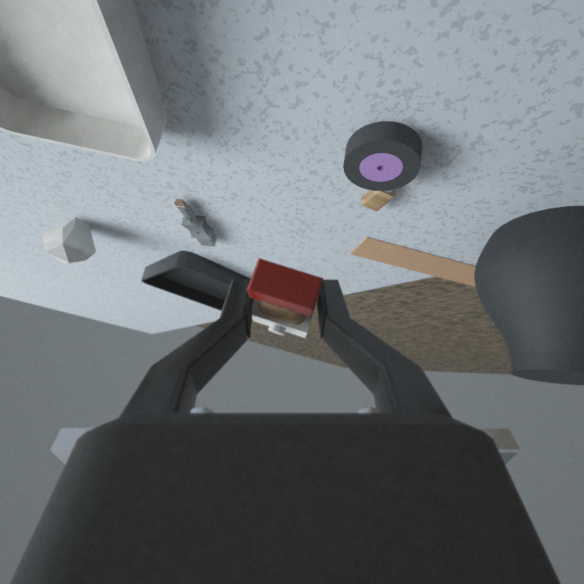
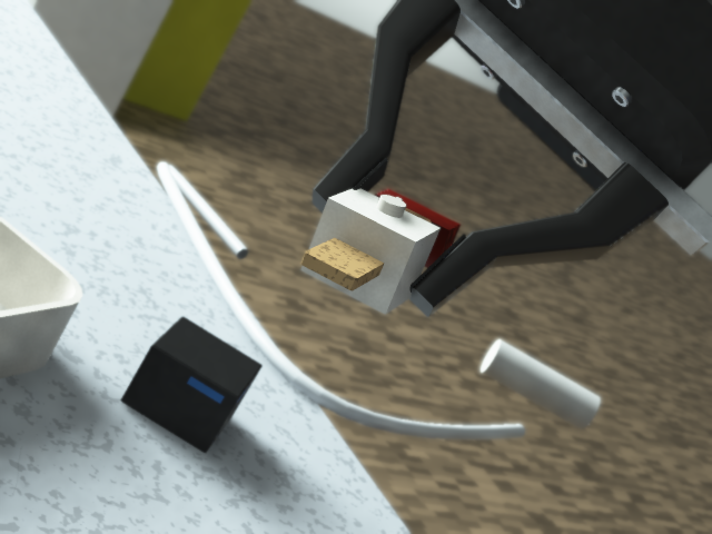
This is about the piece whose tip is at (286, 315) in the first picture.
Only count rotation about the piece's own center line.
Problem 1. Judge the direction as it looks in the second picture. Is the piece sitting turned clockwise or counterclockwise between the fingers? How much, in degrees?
counterclockwise, 18 degrees
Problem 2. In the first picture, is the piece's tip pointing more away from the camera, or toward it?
away
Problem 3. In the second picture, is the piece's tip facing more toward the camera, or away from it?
toward
